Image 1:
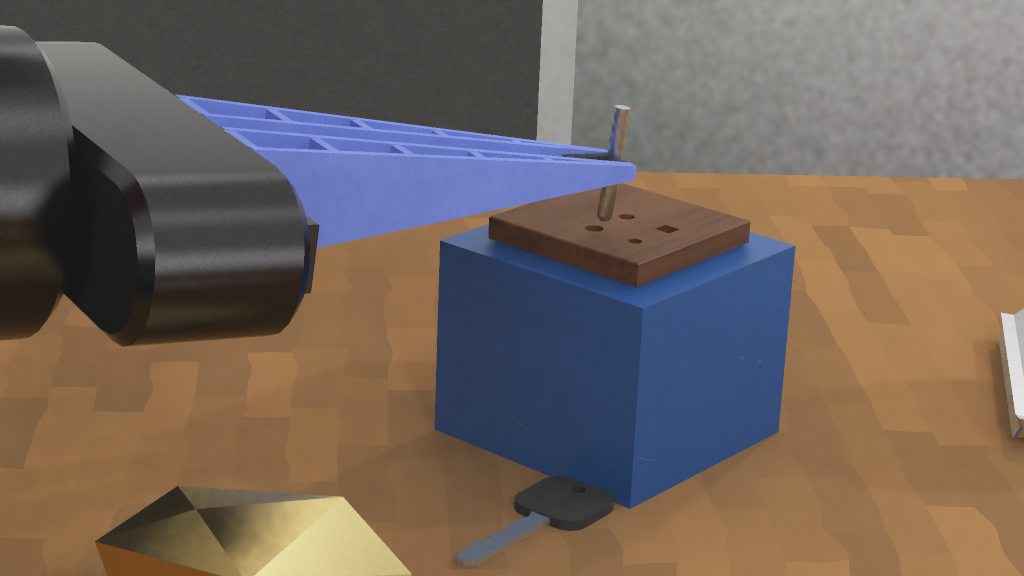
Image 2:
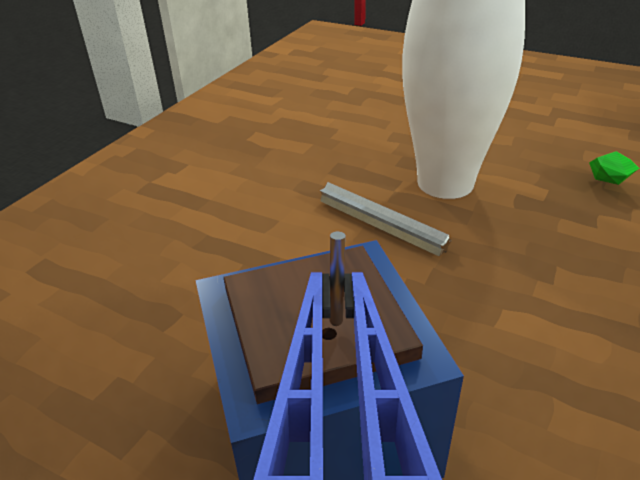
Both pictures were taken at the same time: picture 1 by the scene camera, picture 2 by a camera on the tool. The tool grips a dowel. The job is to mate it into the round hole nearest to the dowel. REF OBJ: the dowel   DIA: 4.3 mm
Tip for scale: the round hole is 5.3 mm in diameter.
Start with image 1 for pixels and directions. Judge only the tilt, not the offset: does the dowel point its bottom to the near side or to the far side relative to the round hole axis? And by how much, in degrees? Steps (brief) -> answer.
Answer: Bottom at (603, 221)
30 mm back along its center line: (621, 117)
If it were straight, that would be at (609, 117)
The difference has a component of 1.2 px to the far side
At about 1.02 px/mm, that's 1.2 / 1.02 = 1.2 mm
Its top leans asin(1.2 / 30) = 2° that way, so its bottom points to the near side
Answer: 2 degrees to the near side

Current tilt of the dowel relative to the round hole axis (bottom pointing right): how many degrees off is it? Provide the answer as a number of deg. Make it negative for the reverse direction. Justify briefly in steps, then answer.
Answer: Bottom at (603, 221)
30 mm back along its center line: (621, 117)
If it were straight, that would be at (609, 117)
The difference has a component of 11.5 px right
At about 3.67 px/mm, that's 11.5 / 3.67 = 3.1 mm
Its top leans asin(3.1 / 30) = 6° that way, so its bottom points left
Answer: -6

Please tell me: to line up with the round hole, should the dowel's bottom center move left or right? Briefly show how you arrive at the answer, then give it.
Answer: Bottom at (603, 221), round hole at (594, 228)
Gap along the axis ≈ 2.7 mm
Pushed straight in, it lands at (603, 230)
Its miss has a component of 9.0 px right
Scale that way ≈ 3.59 px/mm
Offset = 9.0 / 3.59 = 2.5 mm
Answer: Left

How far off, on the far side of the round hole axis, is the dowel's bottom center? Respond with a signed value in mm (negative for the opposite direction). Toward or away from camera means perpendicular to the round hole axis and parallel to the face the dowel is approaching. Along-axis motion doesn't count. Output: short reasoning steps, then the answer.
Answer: Image 1: bottom at (603, 221), round hole at (594, 228)
Image 2: bottom at (336, 324), round hole at (328, 333)
Let g be the gap along the axis, d the offset away from image 1's camera, and s the offset to the right in image 1
s ≈ 2.5 mm
In image 1 it looks 2.2 mm out along the axis: 0.94 g + 0.33 d = 2.2
In image 2 it looks 2.5 mm across the axis (right is positive): -0.81 d + 0.58 s = 2.5
Solving: g = 2.8 mm, d = -1.3 mm
Answer: -1.3
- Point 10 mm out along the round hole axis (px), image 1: (596, 194)
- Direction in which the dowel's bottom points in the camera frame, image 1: [-0.15, 0.94, 0.32]
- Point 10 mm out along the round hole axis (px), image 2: (327, 311)
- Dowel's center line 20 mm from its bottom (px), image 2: (337, 272)
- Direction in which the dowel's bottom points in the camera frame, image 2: [0.00, 0.85, 0.53]
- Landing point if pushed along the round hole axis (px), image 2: (336, 330)
